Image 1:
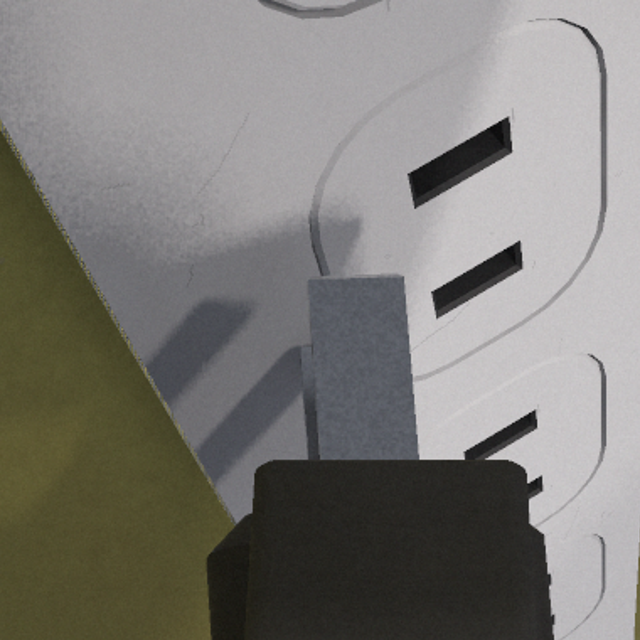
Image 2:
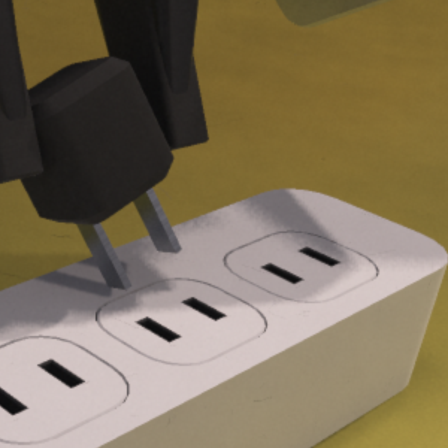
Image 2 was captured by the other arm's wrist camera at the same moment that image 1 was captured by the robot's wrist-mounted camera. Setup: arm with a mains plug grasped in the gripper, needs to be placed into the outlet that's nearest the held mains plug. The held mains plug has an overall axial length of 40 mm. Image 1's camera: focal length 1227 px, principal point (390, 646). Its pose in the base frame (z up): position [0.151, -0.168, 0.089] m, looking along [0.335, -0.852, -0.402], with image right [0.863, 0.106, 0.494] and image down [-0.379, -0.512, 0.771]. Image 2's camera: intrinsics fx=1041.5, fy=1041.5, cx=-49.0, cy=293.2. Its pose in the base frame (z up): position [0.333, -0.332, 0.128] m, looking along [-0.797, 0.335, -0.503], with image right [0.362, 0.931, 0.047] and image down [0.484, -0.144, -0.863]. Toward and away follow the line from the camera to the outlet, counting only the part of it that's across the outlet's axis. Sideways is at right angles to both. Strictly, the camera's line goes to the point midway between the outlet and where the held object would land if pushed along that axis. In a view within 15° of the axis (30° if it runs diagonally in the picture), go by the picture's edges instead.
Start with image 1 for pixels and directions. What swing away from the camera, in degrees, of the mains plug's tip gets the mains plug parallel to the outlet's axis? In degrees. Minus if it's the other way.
10

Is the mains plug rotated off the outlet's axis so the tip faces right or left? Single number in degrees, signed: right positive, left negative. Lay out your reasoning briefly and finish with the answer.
Tip at (347, 313)
10 mm back along its center line: (358, 451)
If it were straight, that would be at (418, 411)
The difference has a component of 74.7 px left
At about 14.53 px/mm, that's 74.7 / 14.53 = 5.1 mm
Its tail end leans asin(5.1 / 10) = 31° that way, so its tip points right
Answer: 31

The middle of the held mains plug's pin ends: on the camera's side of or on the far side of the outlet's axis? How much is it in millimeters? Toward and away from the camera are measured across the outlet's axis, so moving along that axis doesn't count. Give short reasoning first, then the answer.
Image 1: tip at (347, 313), outlet at (470, 225)
Image 2: tip at (145, 269), outlet at (181, 318)
Let g be the gap along the axis, d the offset away from image 1's camera, and s the offset to the right in image 1
s ≈ -10.8 mm
In image 1 it looks -1.3 mm out along the axis: 0.8 g + 0.6 d + 0.04 s = -1.3
In image 2 it looks 8.0 mm out along the axis: 0.87 g - 0.47 d - 0.16 s = 8.0
Solving: g = 3.7 mm, d = -6.4 mm
Answer: Camera's side, 6.4 mm

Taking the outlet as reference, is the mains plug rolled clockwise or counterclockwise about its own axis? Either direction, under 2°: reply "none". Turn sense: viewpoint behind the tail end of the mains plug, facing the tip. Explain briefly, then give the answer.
Across its tip, its midline runs from (302, 314) to (391, 311)
Matched to the outlet, that would run from (303, 317) to (391, 308)
So it's rolled about 10° clockwise
Answer: Clockwise

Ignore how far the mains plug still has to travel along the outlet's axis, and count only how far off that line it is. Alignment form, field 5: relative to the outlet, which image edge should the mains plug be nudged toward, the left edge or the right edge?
Right edge
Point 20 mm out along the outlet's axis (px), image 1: (622, 409)
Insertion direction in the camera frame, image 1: [-0.49, -0.77, 0.40]
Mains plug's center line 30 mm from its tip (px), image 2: (76, 131)
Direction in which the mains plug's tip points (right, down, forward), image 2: [0.47, 0.83, 0.29]
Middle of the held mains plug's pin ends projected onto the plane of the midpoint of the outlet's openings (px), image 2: (143, 286)
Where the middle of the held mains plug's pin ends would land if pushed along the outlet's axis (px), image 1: (322, 279)

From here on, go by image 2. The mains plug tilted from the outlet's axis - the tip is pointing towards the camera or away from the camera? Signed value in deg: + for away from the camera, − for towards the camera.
-2

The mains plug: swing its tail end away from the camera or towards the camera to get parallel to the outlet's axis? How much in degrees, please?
Towards, 2°

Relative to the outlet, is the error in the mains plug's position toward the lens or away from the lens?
Away from the lens

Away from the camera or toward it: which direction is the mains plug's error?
Away from the camera.
